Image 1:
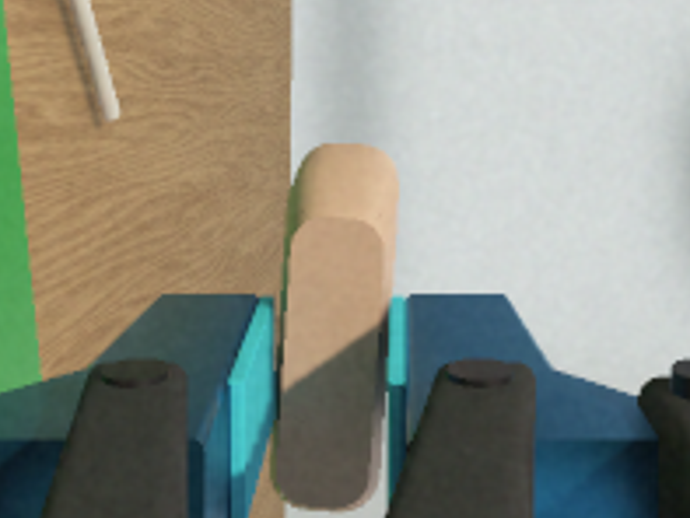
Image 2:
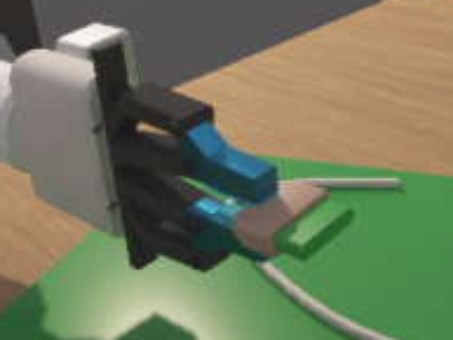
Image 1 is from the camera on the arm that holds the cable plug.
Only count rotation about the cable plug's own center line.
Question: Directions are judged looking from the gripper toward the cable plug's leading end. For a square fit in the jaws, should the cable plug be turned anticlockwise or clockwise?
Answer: Anticlockwise
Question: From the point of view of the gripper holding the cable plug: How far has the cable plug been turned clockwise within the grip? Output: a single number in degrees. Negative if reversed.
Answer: +3.8
